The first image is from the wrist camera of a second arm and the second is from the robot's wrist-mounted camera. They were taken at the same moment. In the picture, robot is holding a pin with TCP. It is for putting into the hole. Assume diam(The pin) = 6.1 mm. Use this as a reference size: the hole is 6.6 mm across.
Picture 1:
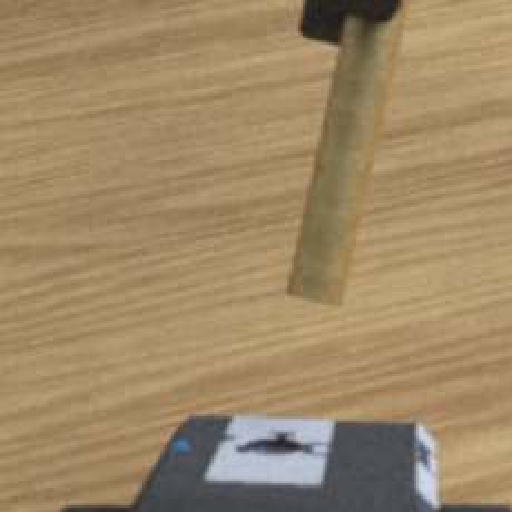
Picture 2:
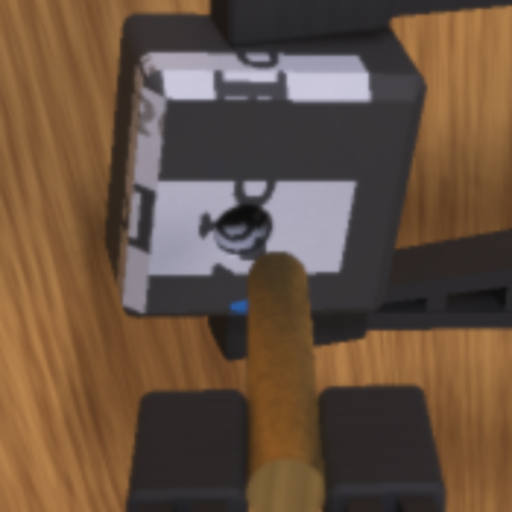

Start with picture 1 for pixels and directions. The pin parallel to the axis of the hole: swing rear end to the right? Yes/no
no
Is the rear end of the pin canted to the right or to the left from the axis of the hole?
right
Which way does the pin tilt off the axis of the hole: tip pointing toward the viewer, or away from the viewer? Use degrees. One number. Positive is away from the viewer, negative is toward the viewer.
-13
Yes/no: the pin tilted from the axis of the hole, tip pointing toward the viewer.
yes
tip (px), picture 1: x=313, y=300
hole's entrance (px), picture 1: x=272, y=445
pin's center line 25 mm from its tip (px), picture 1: x=366, y=59
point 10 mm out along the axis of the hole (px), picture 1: x=272, y=356
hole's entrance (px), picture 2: x=243, y=231
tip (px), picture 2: x=277, y=279
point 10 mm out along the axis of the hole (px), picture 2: x=263, y=281
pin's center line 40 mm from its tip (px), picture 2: x=285, y=465
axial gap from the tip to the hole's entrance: 16.1 mm
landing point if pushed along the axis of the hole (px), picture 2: x=243, y=197
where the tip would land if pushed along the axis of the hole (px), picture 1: x=311, y=445
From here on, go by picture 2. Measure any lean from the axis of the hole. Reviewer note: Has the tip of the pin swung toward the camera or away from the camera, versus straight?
The tip has swung 16° away from the camera.
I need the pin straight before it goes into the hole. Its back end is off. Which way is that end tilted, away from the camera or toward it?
Toward the camera.
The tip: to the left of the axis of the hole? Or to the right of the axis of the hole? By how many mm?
right, 1.4 mm
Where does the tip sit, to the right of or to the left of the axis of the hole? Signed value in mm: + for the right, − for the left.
1.4
